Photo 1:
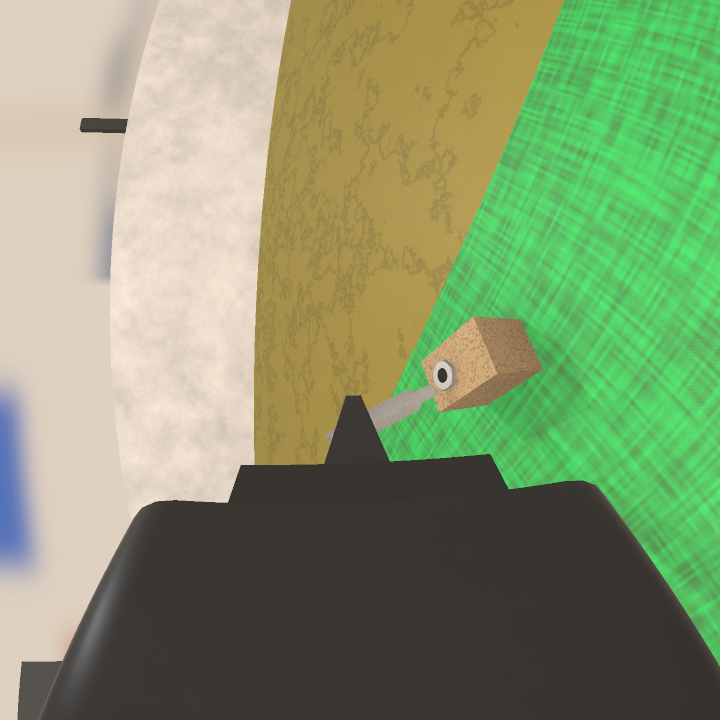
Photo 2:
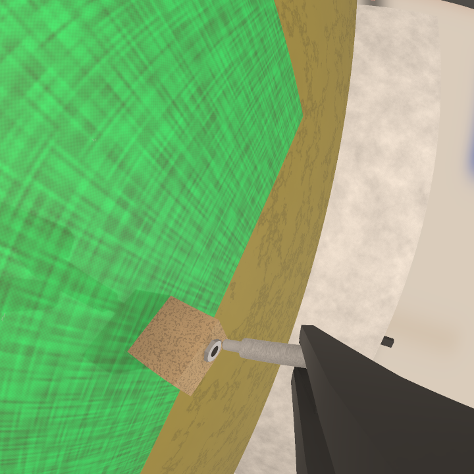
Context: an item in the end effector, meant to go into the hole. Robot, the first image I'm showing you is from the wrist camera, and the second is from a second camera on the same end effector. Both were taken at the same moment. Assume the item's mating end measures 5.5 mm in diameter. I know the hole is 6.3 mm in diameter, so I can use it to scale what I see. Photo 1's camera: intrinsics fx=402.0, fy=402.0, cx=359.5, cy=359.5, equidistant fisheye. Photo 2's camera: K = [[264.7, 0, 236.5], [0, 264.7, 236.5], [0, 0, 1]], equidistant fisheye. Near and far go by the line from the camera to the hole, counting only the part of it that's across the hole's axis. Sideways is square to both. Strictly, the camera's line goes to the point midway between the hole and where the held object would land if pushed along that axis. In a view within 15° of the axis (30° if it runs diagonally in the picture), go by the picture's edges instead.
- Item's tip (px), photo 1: x=432, y=389
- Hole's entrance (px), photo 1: x=442, y=375
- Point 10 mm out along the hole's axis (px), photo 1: x=424, y=376
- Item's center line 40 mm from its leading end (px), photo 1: x=353, y=430
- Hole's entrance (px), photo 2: x=214, y=351
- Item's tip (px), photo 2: x=224, y=344
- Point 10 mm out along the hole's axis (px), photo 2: x=231, y=360
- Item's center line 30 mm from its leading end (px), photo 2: x=282, y=353
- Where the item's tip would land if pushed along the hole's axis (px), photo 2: x=217, y=340
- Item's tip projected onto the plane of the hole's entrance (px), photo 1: x=439, y=389
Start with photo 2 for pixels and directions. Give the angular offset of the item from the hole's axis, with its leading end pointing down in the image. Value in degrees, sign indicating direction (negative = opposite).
+13
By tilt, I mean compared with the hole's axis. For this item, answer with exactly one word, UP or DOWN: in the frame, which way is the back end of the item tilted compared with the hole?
UP
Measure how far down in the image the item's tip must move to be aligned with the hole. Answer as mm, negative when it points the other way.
+5
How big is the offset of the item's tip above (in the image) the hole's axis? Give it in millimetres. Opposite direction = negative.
+5
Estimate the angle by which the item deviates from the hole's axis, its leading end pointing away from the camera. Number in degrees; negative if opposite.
+13
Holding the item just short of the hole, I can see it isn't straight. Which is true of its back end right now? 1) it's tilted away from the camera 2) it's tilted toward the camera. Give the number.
2
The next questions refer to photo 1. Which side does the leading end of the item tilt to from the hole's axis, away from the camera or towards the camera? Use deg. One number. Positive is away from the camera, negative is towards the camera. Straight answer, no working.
-4
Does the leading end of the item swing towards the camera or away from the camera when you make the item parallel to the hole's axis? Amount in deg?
Away, 4 degrees
